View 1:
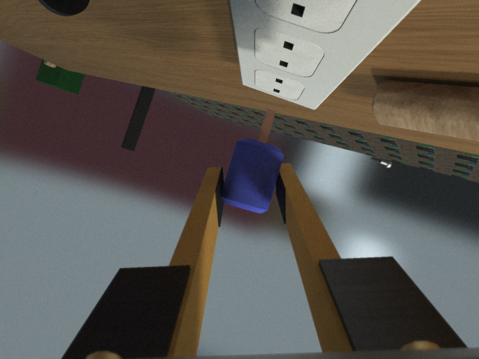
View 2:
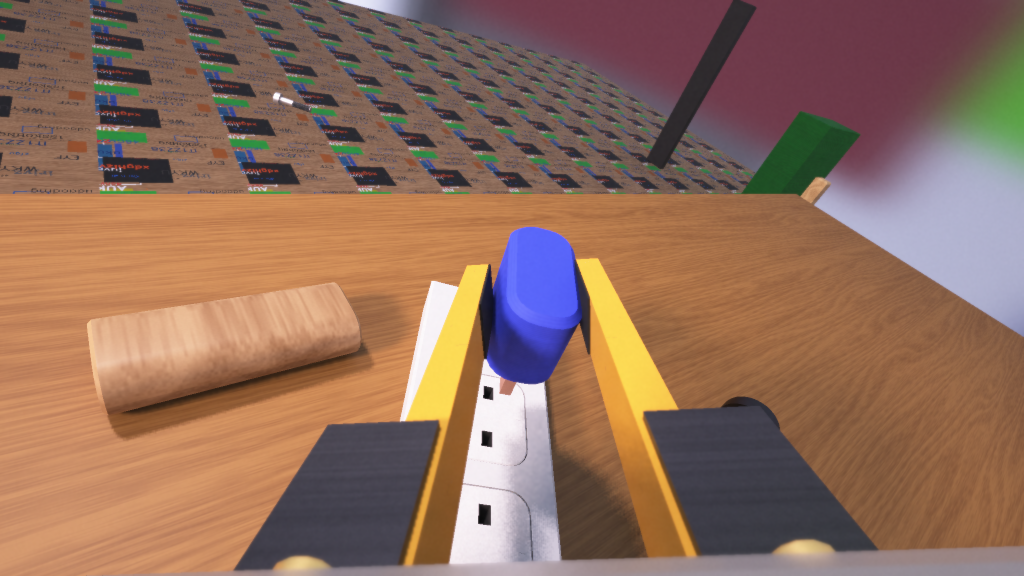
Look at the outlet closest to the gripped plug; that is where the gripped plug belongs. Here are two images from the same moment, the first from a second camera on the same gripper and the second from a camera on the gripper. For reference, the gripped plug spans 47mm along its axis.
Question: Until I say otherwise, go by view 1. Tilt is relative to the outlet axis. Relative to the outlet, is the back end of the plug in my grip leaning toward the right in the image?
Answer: Yes
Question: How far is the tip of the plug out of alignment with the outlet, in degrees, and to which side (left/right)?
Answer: 4 degrees, left
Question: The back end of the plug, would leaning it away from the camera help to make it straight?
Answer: Yes
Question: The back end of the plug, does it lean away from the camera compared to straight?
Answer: No
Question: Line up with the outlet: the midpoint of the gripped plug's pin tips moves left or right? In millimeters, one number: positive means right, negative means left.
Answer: -3
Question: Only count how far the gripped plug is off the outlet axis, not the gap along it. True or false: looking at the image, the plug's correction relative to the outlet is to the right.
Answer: False
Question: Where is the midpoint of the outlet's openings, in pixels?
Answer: [285, 55]
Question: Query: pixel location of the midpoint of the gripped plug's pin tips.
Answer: [269, 116]
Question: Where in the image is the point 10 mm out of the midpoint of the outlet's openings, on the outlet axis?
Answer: [278, 74]
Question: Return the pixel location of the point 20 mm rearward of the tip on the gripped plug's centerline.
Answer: [257, 154]
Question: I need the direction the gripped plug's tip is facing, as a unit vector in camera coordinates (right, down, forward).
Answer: [0.28, -0.96, 0.02]
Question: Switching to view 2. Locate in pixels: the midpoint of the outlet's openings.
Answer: [487, 414]
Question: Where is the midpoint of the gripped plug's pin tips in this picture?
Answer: [505, 363]
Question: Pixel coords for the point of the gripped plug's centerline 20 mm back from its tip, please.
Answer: [521, 326]
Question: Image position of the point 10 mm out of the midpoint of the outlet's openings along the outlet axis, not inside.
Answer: [495, 399]
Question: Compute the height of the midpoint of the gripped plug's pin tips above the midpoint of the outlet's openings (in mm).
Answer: 31
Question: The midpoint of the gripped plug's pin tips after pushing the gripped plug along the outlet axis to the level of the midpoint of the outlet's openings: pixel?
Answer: [481, 411]
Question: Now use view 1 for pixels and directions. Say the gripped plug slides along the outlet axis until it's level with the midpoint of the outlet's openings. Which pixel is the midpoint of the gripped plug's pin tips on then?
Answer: [290, 57]
